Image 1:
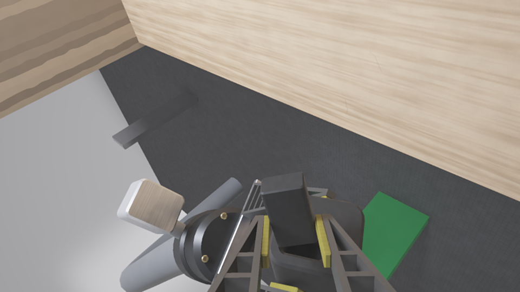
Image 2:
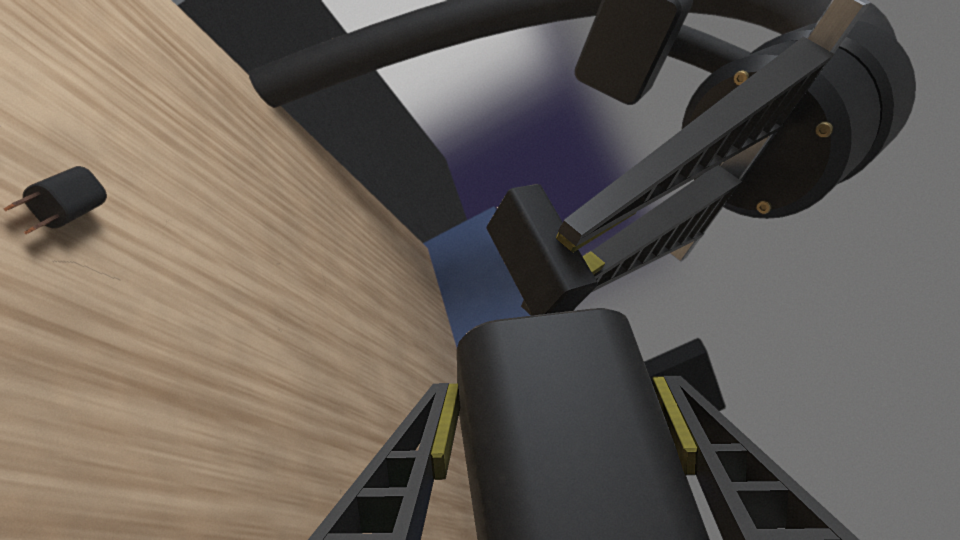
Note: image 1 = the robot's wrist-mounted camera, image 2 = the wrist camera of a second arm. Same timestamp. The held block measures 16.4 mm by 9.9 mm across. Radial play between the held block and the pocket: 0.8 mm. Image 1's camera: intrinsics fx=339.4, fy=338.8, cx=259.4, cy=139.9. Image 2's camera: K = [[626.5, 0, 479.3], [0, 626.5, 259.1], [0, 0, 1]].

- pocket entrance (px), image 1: (303, 242)
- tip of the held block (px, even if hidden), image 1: (297, 236)
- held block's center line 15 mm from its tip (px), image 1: (289, 209)
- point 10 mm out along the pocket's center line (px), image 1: (303, 232)
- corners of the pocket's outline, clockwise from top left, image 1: (286, 226), (326, 234), (322, 259), (280, 250)
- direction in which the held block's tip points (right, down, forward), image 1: [0.26, 0.84, 0.47]
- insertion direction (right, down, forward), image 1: [0.13, 0.65, 0.75]
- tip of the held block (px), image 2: (567, 305)
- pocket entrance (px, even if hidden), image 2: (567, 346)
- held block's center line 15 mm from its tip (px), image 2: (537, 251)
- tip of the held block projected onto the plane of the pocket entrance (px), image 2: (578, 340)
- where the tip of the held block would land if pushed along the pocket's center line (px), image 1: (298, 246)
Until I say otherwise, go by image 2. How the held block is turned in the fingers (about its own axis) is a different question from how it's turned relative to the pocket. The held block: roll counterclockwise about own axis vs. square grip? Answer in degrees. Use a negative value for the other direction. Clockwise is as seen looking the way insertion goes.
-2
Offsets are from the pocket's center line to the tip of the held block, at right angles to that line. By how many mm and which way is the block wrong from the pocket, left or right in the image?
2.6 mm right
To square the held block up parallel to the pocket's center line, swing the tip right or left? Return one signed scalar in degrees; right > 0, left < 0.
-12
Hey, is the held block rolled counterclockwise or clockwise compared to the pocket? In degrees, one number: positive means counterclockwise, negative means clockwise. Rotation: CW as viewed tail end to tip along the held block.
16
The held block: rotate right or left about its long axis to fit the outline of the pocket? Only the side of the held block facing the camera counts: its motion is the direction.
left
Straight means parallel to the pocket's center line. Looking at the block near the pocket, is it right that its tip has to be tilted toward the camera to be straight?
Yes
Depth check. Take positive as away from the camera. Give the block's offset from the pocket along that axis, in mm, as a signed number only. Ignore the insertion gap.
-1.2
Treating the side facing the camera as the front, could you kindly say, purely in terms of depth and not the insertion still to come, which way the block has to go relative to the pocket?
Toward the back
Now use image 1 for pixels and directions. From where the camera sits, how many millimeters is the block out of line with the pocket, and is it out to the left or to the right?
2.4 mm, to the left
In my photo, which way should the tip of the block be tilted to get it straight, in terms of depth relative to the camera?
Away from the camera
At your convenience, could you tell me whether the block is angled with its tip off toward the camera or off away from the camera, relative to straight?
Toward
